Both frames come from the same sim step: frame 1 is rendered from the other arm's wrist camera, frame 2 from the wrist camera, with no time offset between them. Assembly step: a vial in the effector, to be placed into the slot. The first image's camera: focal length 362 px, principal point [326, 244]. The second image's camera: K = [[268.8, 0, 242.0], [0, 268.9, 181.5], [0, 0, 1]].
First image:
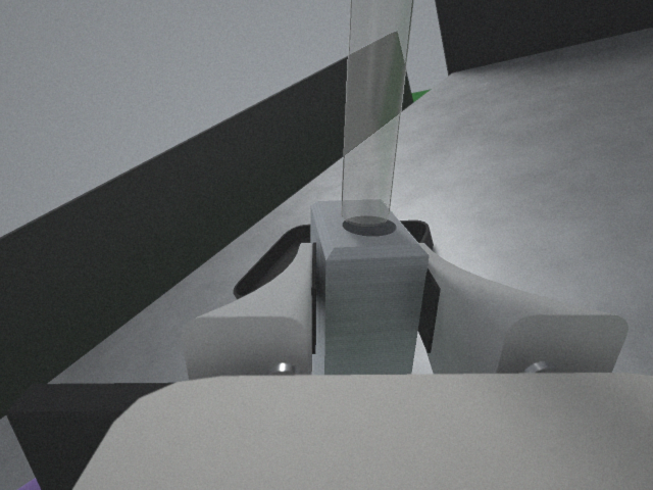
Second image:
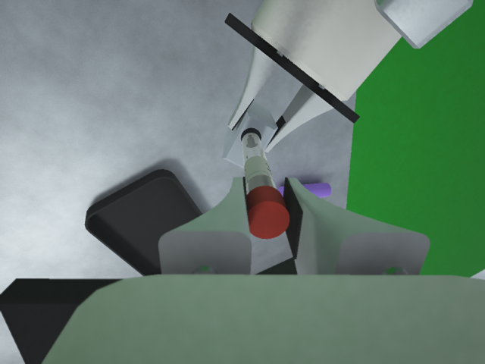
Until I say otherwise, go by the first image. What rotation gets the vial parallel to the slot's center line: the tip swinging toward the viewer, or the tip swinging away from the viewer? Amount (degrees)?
toward, 2°

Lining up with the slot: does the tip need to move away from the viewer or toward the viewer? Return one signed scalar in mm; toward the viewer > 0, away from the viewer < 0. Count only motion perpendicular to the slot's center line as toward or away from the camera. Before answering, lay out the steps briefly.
The first image: tip at [364, 217], slot at [369, 225]
The second image: tip at [250, 141], slot at [251, 137]
Let g be the gap along the axis, d the offset away from the first image's camera, and s the offset to the right in the first image
s ≈ -1.4 mm
In the first image it looks 2.0 mm out along the axis: 0.93 g + 0.37 d = 2.0
In the second image it looks -0.4 mm across the axis (right is positive): -0.78 d - 0.63 s = -0.4
Solving: g = 1.5 mm, d = 1.6 mm
Answer: 1.6
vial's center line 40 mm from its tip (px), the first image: [378, 46]
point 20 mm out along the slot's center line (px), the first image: [374, 148]
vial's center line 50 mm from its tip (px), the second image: [256, 167]
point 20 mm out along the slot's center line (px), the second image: [252, 147]
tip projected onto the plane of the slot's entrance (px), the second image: [250, 140]
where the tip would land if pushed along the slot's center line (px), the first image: [364, 222]

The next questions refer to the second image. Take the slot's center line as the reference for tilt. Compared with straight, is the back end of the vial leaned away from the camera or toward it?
Toward the camera

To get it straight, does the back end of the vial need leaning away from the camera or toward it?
Away from the camera
